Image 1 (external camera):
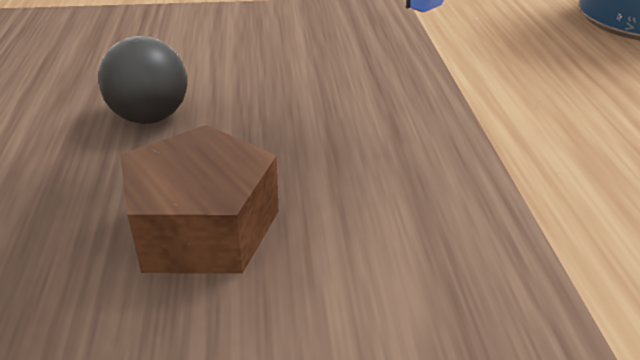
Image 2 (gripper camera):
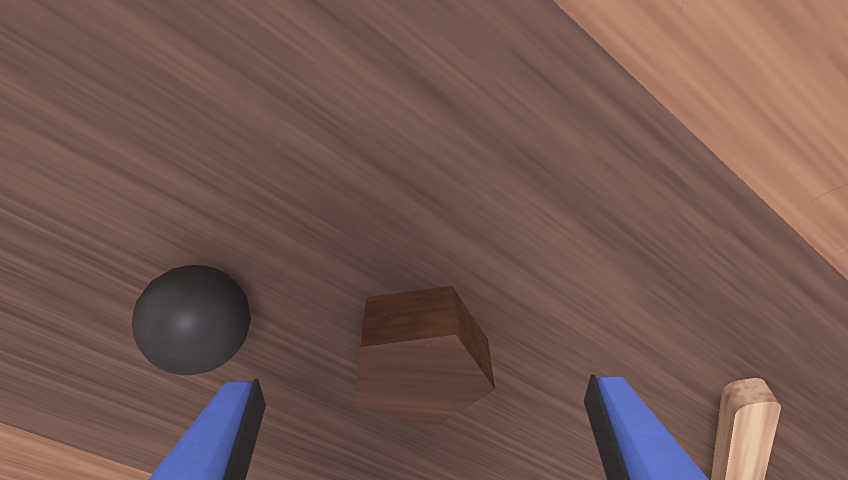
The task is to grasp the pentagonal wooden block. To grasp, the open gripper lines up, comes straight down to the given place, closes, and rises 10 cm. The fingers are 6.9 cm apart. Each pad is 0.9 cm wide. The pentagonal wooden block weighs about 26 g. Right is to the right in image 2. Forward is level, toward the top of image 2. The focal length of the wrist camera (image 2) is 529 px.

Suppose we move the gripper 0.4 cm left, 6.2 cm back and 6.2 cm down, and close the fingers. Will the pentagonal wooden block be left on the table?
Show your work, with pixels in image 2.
Open fingertips: [319, 361] and [503, 359]
Their height above the table: 1.2 cm
Way in: clear.
The fingers overlap it by 1.2 cm from their tips.
Width at the pads: 4.9 cm
Once gripped, the pads press on it about 5° from head-on.
Weight: about 26 g
Center of mass: [419, 357], 0.2 cm horizontally from the middle of where it's gripped
The pads can hold that.
Answer: No.
